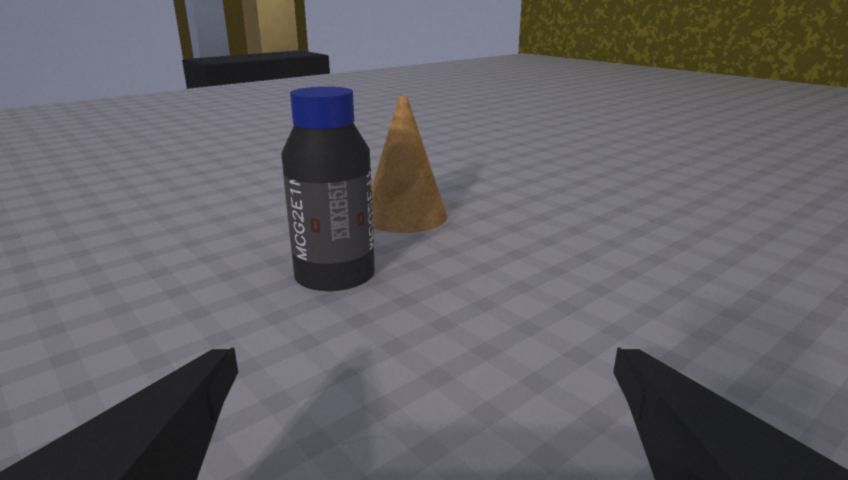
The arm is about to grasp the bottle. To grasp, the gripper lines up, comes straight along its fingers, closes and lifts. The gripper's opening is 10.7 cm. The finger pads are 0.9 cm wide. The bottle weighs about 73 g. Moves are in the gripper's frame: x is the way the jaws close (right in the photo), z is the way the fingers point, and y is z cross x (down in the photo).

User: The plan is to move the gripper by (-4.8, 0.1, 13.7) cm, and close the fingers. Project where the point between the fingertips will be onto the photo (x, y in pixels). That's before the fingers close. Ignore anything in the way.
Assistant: (331, 197)

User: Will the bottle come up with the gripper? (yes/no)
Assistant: yes

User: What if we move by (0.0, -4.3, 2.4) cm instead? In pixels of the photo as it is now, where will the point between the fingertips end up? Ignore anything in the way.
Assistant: (425, 189)

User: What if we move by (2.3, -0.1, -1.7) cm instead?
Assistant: (515, 396)

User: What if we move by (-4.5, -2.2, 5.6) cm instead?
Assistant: (301, 215)

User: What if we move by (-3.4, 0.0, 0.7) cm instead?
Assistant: (311, 344)

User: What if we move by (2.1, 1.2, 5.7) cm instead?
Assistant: (479, 296)

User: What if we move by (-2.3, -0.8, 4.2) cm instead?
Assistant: (357, 265)

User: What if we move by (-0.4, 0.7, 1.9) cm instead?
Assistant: (413, 342)
